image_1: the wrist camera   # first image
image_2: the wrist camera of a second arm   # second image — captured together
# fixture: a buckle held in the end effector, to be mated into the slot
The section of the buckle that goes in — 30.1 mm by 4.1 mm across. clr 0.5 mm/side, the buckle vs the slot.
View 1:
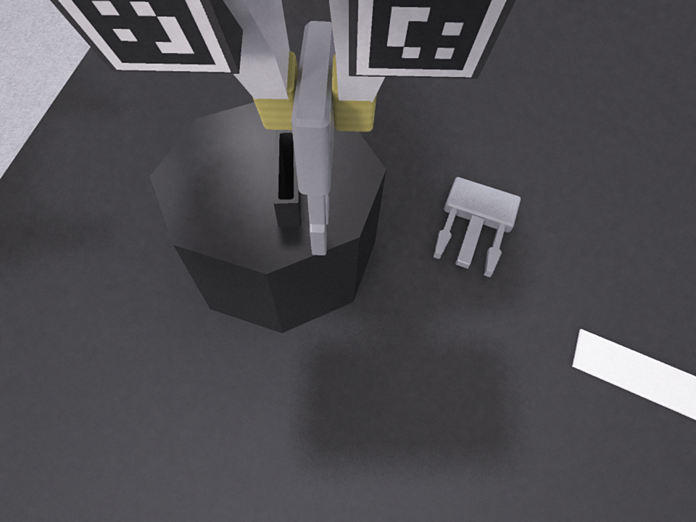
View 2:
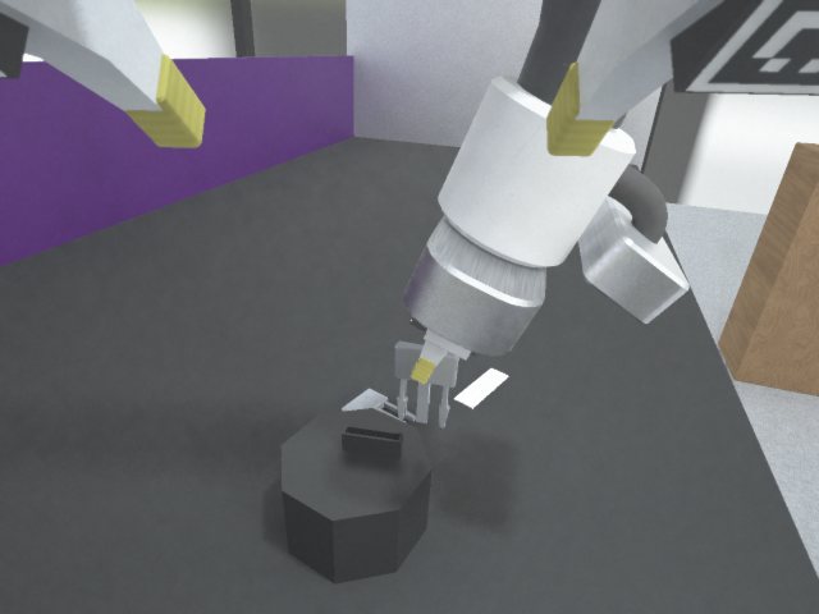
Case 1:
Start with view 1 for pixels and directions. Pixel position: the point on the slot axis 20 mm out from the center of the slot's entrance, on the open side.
[280, 116]
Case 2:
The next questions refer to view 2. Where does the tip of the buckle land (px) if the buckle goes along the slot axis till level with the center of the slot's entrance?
[421, 426]
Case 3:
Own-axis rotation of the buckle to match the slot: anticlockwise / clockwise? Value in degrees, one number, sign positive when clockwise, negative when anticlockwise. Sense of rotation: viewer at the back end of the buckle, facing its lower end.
-6
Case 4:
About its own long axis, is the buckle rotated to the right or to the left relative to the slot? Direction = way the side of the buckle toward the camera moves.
Left
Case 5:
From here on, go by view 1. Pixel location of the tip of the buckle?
[321, 217]
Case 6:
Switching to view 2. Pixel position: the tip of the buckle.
[421, 420]
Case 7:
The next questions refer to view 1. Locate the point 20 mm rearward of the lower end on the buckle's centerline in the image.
[320, 169]
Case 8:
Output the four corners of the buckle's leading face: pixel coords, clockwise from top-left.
[317, 182], [330, 183], [326, 255], [311, 254]
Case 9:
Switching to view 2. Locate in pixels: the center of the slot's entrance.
[372, 433]
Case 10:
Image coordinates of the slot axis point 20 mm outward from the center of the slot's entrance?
[372, 405]
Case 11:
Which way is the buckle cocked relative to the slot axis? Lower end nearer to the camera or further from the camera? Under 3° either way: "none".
none
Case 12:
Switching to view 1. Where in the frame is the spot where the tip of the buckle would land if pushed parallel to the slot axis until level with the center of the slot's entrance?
[322, 225]
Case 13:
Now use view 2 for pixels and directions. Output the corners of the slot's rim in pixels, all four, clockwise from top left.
[347, 426], [400, 434], [398, 440], [344, 432]
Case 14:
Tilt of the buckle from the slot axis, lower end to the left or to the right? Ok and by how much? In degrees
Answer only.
0°
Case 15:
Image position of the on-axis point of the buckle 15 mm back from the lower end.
[423, 400]
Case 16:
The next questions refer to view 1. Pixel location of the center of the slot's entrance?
[286, 164]
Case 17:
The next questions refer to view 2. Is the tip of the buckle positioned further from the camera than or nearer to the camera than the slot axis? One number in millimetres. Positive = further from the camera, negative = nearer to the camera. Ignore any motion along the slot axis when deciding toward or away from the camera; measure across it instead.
7.0
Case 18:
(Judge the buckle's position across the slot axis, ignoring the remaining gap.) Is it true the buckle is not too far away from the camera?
No
